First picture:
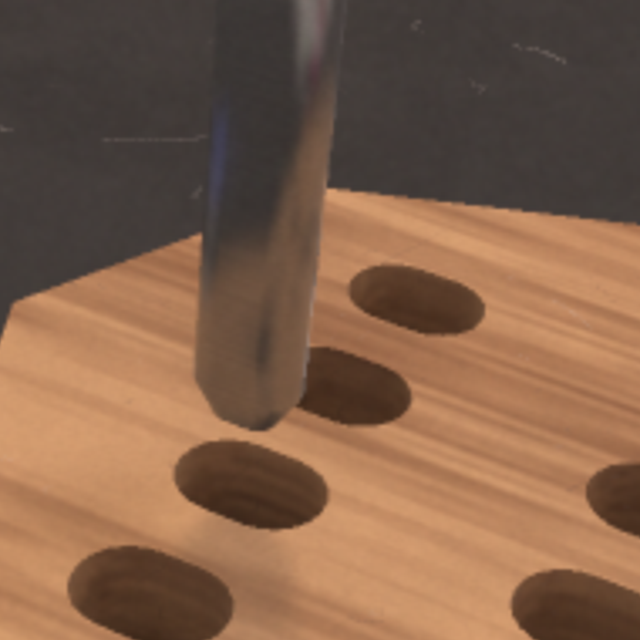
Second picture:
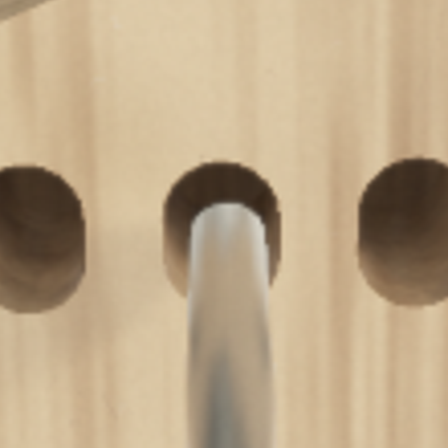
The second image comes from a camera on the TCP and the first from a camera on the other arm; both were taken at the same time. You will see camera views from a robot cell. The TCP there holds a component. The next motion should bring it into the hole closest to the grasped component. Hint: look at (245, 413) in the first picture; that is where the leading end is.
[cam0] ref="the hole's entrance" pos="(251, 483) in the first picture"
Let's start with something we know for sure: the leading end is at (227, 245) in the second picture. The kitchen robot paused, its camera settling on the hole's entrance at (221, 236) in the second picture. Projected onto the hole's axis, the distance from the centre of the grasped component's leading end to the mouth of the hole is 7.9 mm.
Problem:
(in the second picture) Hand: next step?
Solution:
It's lined up and straight, so push it straight in.
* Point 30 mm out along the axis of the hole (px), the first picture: (273, 232)
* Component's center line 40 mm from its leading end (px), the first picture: (277, 45)
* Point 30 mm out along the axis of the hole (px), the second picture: (222, 338)
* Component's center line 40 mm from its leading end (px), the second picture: (230, 397)
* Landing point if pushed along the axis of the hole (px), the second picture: (227, 221)
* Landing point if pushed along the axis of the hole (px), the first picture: (240, 474)
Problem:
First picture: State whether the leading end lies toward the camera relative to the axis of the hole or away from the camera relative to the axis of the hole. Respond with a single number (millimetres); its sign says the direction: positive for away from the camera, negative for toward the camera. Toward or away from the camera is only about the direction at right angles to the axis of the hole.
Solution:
+1.3
